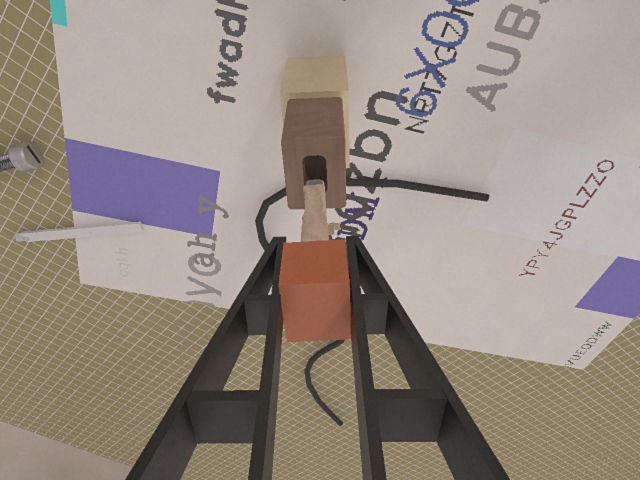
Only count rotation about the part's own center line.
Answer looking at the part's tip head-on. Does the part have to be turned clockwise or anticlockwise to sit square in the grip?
anticlockwise
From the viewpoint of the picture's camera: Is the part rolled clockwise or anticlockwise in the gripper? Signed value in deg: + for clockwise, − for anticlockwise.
-4
